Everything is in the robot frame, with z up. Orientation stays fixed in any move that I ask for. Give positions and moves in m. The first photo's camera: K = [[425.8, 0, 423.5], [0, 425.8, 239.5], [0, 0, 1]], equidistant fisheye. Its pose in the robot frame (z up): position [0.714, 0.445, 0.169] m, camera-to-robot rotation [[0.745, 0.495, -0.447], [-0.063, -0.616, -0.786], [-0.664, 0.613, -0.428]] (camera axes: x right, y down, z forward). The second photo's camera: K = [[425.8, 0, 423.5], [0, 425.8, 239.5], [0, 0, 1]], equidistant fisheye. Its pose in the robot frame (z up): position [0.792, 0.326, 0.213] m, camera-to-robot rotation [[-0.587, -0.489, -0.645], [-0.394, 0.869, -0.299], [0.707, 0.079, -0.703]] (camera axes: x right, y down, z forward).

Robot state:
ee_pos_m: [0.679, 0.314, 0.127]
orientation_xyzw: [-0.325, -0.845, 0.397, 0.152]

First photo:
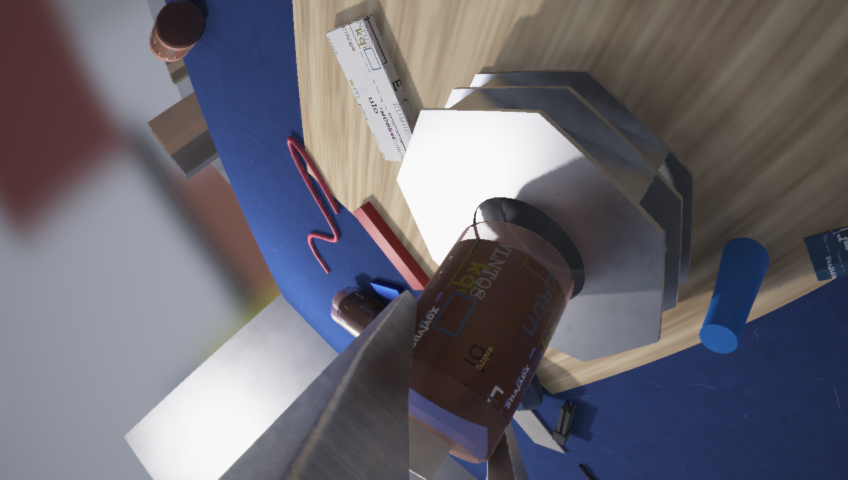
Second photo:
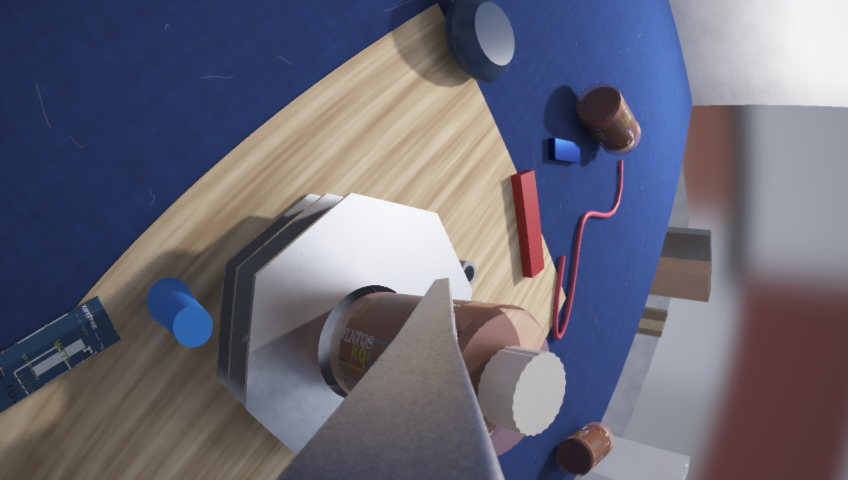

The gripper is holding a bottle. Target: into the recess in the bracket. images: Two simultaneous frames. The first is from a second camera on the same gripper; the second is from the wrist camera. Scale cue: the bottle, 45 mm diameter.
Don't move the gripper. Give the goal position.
[0.679, 0.314, 0.127]
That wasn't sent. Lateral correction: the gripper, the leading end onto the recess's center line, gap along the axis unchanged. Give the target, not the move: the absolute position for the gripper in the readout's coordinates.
[0.679, 0.314, 0.127]
